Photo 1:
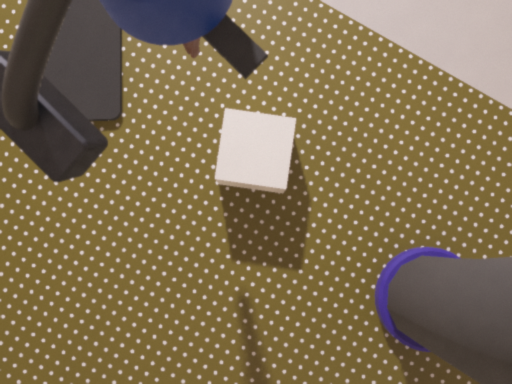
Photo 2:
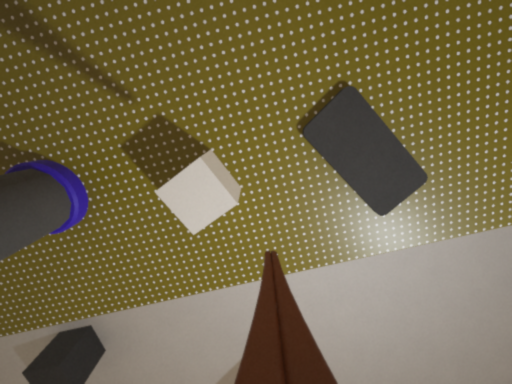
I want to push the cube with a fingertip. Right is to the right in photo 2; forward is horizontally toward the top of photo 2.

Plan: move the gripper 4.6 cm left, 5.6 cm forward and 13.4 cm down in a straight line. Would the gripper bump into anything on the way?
No
